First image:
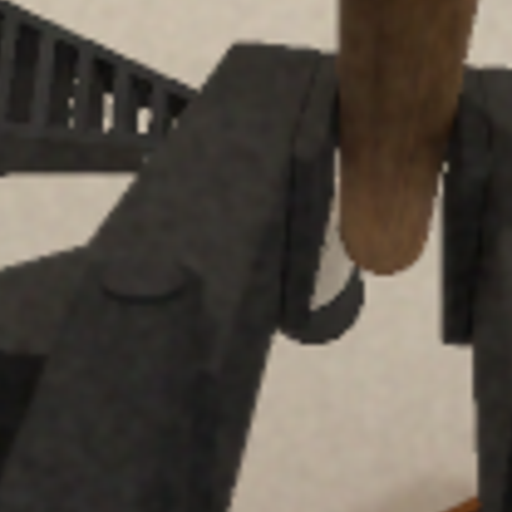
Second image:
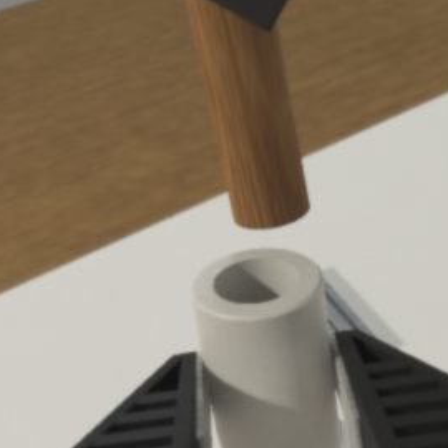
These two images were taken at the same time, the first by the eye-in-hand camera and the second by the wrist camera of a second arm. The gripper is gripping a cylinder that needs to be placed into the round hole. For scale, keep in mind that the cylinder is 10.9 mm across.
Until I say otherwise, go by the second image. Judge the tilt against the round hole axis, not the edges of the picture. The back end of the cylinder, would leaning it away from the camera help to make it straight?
No
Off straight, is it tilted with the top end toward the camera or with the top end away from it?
Top away
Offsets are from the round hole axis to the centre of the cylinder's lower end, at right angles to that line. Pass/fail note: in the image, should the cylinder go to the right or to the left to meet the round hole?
To the left
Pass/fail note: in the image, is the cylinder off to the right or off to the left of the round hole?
Off to the right
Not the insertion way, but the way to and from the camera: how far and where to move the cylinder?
14.0 mm closer to the camera
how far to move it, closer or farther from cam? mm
closer, 14.0 mm
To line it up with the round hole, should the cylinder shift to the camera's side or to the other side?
the camera's side
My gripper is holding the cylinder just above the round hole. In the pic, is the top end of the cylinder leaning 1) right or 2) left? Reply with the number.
2
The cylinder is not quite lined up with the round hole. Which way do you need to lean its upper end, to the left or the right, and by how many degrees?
To the right, 3°
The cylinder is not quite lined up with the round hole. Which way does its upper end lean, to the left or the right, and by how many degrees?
To the left, 3°
